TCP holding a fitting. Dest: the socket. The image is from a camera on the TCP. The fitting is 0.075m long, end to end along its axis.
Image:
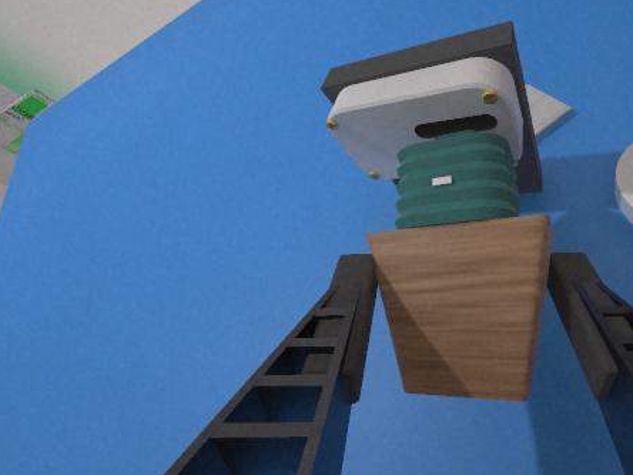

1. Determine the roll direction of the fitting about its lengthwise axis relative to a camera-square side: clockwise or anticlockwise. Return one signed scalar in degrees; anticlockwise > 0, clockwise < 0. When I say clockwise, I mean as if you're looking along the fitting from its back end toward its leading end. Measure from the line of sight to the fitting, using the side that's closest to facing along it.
15

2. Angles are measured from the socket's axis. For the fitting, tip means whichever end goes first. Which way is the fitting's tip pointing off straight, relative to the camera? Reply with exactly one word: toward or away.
toward

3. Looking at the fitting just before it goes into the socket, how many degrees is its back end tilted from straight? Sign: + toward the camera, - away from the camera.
-11°

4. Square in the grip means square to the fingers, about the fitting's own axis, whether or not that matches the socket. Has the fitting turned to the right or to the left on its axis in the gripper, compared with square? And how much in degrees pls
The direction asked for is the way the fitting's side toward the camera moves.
22° left

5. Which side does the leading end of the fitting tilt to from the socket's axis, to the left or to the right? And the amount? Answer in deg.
11° left

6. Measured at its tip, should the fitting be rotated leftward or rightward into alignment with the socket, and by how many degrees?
Rightward, 11°

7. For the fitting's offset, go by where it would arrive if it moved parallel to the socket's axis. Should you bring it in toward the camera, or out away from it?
In toward the camera

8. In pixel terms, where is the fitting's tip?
[455, 134]

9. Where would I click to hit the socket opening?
[454, 127]

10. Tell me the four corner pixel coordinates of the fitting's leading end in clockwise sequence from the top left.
[436, 136], [472, 128], [474, 133], [439, 140]

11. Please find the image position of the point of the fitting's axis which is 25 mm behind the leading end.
[459, 202]

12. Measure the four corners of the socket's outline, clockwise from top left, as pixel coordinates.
[411, 125], [494, 112], [499, 128], [419, 139]

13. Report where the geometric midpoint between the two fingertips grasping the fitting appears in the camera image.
[461, 267]

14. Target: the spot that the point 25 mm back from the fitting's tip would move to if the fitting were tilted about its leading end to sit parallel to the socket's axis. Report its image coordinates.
[445, 195]

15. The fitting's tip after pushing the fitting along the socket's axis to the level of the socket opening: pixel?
[456, 132]

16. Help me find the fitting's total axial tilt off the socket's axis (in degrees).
15
